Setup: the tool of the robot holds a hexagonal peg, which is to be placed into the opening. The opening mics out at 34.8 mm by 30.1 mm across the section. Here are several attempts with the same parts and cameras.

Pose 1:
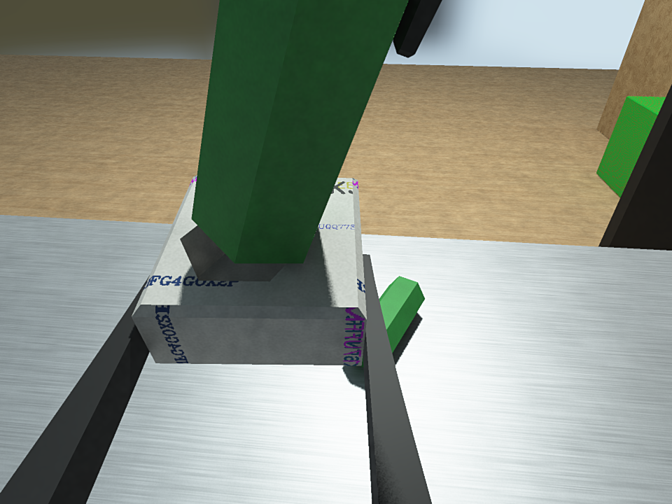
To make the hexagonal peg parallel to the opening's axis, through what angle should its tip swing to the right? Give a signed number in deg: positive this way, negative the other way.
17

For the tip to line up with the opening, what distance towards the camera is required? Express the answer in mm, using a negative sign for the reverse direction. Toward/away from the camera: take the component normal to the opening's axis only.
0
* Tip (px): [259, 222]

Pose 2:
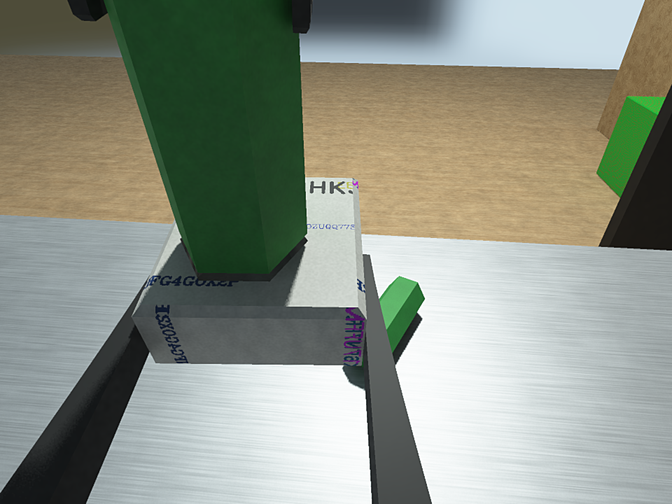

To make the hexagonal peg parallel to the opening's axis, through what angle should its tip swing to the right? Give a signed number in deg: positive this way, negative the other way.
0

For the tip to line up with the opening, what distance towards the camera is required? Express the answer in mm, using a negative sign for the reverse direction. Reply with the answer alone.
0
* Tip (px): [243, 232]

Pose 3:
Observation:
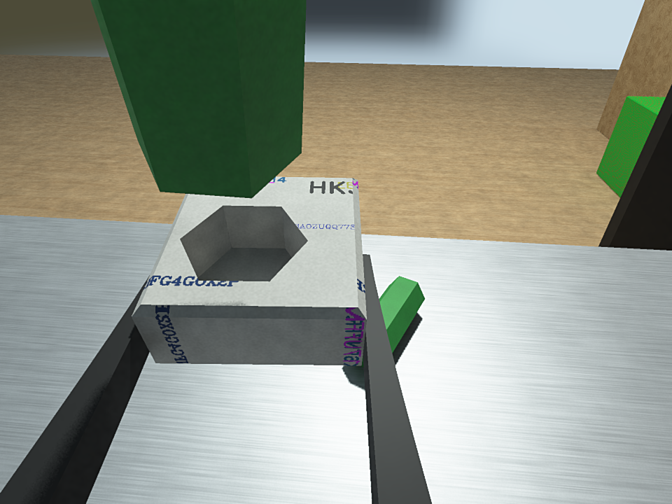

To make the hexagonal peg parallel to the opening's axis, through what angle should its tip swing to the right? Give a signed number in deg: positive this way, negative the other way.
2

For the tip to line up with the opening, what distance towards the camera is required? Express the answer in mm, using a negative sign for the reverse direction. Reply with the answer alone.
-5
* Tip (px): [220, 146]

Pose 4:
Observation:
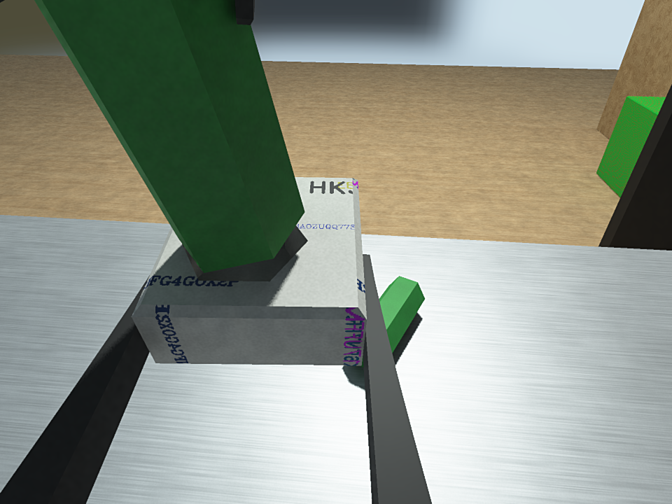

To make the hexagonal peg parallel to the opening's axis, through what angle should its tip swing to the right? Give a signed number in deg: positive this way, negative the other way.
-11

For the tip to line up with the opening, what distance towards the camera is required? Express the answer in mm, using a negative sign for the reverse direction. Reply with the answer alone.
0
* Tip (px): [241, 225]

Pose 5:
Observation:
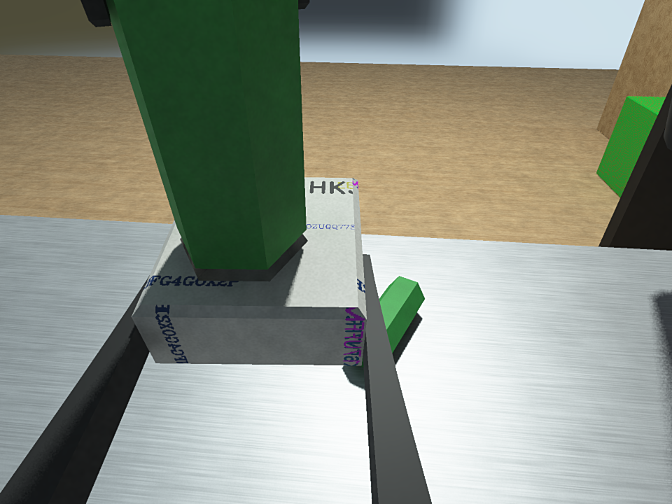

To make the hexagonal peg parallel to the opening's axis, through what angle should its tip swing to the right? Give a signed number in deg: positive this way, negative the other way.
0

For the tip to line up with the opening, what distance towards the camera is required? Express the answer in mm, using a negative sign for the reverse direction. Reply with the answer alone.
0
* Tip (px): [241, 228]

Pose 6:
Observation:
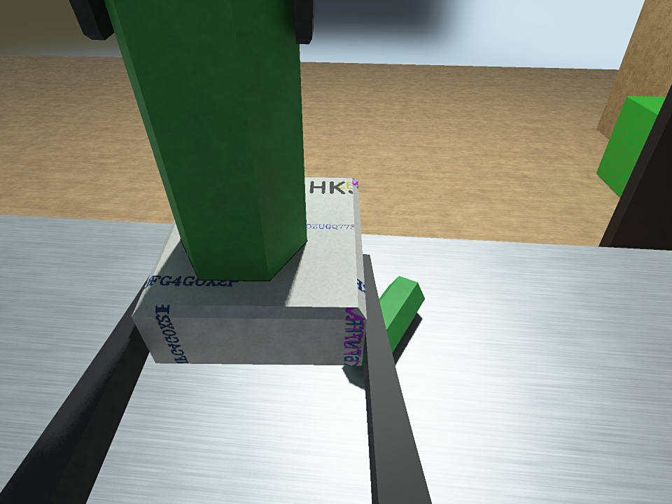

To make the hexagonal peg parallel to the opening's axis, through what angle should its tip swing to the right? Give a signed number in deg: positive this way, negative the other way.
0

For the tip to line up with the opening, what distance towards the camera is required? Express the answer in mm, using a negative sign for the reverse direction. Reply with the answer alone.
0
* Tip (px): [244, 239]

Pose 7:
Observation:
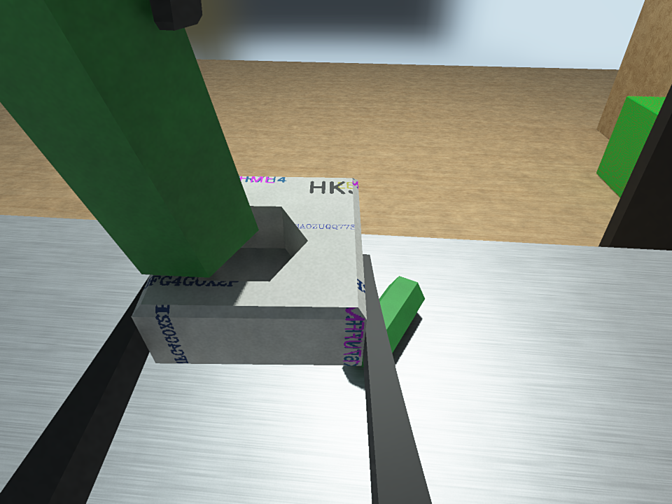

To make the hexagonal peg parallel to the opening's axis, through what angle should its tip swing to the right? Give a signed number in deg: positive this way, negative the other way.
-9
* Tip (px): [194, 228]

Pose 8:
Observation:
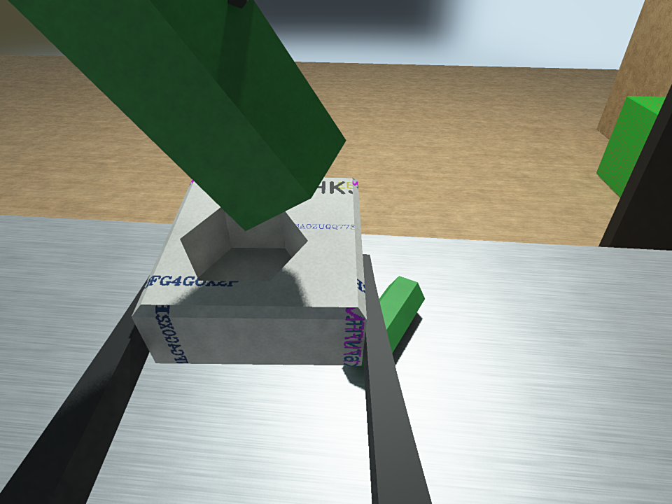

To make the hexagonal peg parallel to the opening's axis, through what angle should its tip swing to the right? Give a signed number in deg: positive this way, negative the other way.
-32

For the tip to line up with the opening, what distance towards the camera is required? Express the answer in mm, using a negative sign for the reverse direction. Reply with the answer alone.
-3
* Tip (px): [283, 174]
